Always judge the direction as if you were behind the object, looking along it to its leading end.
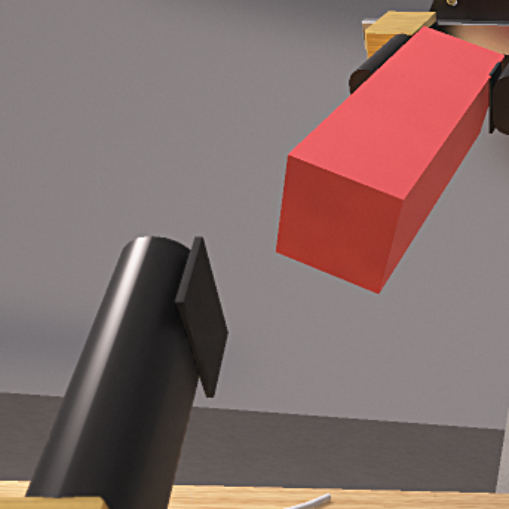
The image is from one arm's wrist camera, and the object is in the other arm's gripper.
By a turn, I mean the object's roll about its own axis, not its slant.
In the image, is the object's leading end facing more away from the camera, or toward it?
toward
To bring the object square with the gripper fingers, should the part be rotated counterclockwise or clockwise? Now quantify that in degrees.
clockwise, 17.6°
